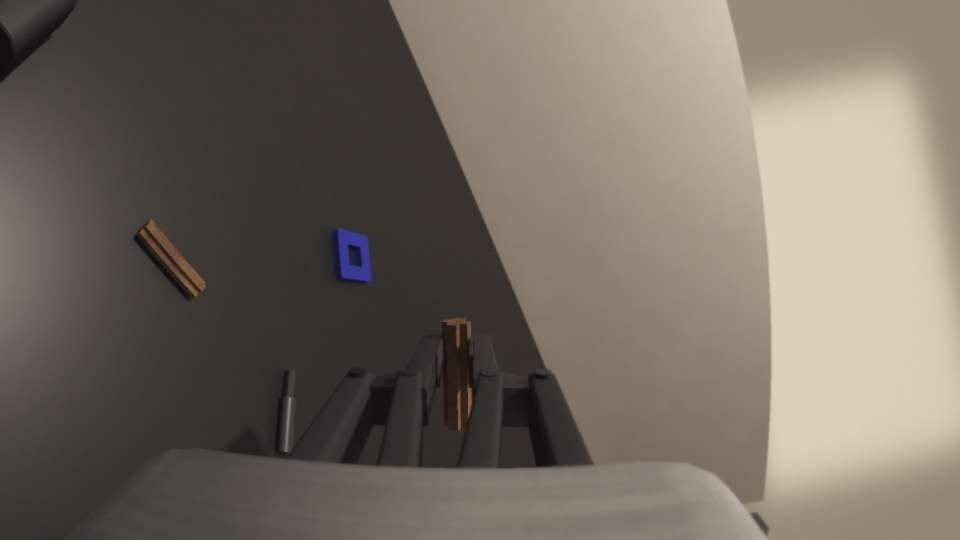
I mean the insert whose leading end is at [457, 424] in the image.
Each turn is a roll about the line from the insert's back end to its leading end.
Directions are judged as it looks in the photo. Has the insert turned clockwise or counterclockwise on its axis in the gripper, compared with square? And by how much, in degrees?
clockwise, 19°
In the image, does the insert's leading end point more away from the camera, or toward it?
away
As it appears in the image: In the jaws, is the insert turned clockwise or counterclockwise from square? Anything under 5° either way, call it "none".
clockwise
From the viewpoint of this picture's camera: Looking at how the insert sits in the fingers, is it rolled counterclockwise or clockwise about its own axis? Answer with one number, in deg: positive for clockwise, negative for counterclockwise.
19
